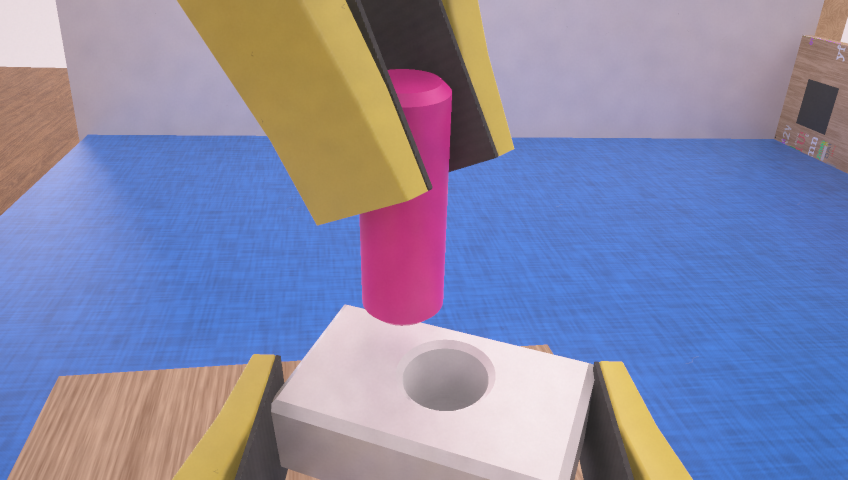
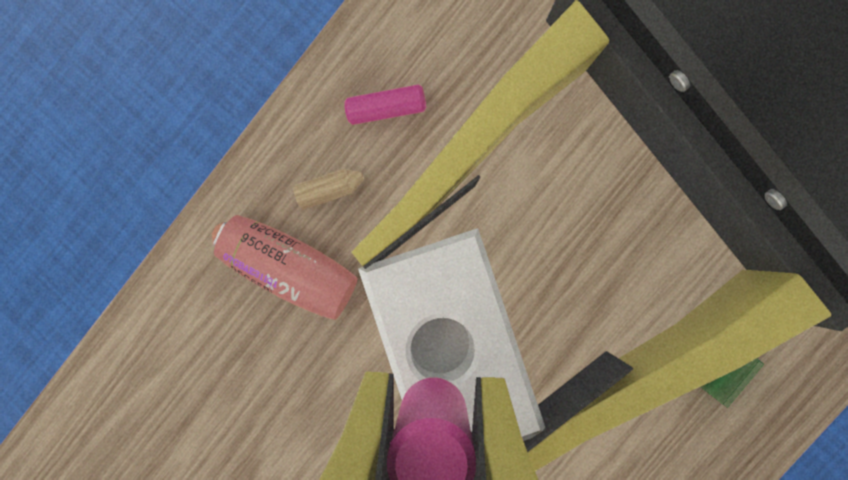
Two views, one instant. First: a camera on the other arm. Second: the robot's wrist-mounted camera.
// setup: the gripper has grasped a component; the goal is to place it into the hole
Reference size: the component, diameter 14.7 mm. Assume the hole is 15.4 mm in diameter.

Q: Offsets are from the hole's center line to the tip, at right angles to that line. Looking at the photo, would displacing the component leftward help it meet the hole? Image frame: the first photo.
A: No

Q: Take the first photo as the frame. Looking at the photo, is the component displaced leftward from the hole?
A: Yes

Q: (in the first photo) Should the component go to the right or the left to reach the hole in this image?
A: The right

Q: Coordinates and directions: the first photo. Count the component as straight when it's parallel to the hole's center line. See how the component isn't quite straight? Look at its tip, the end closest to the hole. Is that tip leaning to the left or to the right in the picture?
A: Left

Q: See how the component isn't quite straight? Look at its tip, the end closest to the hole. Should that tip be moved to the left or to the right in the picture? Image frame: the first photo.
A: Right

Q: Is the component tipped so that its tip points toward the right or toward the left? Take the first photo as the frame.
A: Its tip points toward the left.

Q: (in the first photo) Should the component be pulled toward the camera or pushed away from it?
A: pulled

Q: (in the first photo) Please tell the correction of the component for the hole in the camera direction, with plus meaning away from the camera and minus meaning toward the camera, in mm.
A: -9.8 mm

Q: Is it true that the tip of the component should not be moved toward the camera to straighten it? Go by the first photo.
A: Yes

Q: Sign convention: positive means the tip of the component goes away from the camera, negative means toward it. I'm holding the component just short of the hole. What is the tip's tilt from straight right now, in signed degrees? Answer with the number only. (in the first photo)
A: -2.3

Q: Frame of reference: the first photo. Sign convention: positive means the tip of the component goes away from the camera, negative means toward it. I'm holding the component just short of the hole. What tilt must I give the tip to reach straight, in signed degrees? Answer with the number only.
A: 2.3
